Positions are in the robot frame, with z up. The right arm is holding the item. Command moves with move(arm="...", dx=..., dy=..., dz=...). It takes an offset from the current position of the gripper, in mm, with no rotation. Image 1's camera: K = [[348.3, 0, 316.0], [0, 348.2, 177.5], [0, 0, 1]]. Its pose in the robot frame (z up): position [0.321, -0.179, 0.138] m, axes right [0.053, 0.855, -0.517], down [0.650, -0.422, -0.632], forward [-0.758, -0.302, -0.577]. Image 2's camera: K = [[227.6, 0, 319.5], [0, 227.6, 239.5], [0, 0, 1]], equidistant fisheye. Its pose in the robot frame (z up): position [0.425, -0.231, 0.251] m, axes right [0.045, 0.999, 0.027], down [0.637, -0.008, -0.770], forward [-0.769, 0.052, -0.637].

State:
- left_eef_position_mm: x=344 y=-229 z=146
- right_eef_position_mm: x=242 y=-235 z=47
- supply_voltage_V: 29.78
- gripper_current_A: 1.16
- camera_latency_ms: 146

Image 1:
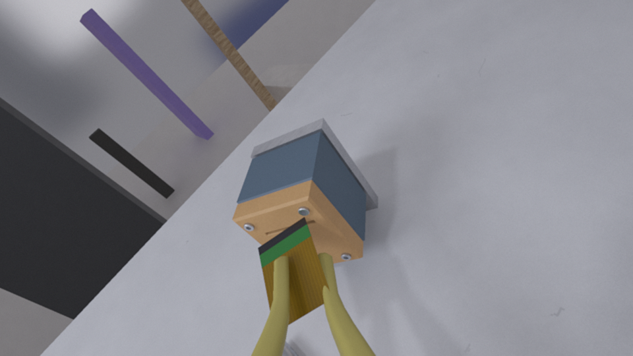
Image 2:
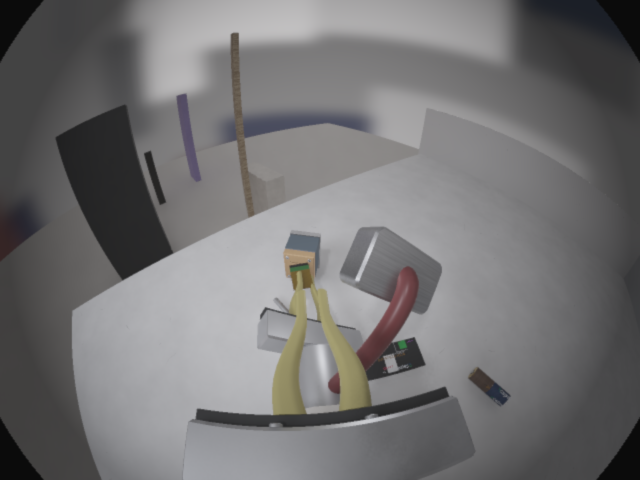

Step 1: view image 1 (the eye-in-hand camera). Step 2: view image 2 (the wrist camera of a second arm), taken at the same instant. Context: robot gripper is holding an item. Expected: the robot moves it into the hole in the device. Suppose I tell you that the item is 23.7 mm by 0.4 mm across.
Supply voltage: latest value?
29.78 V

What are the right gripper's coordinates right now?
x=242 y=-235 z=47
